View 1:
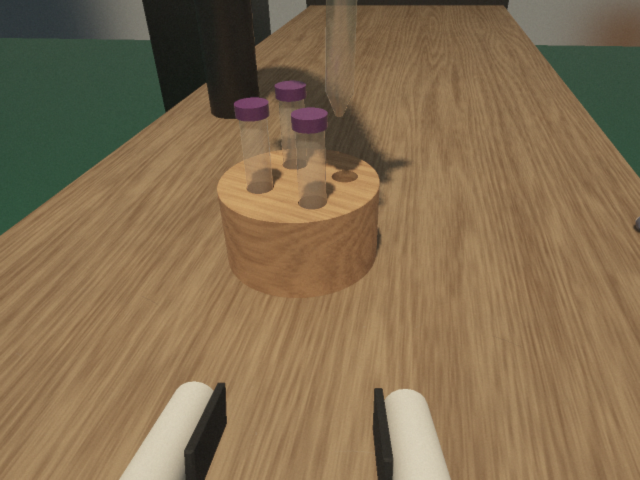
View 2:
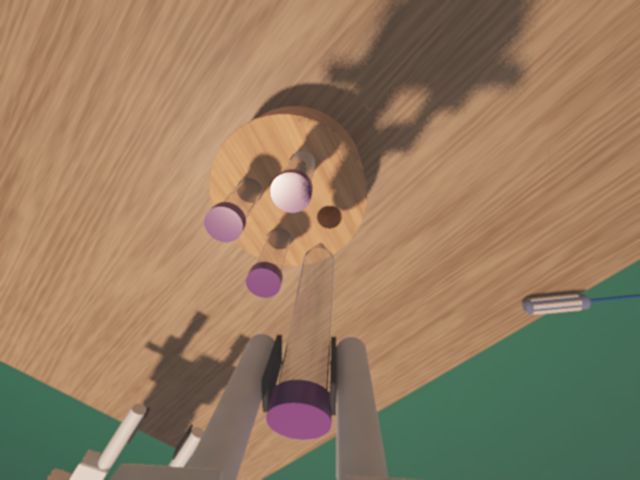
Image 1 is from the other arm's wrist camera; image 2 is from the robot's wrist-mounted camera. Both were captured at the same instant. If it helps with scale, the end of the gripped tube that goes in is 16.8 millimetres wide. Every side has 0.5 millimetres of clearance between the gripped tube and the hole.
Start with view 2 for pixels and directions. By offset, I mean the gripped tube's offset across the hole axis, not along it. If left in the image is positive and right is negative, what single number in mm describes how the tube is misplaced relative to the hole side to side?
+4 mm
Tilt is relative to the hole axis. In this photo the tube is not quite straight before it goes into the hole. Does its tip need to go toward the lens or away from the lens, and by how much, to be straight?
Away from the lens, 4°
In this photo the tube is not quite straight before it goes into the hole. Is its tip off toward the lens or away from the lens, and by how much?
Toward the lens, 4°
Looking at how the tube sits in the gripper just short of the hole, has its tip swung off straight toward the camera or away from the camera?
Its tip has swung 4° toward the camera.
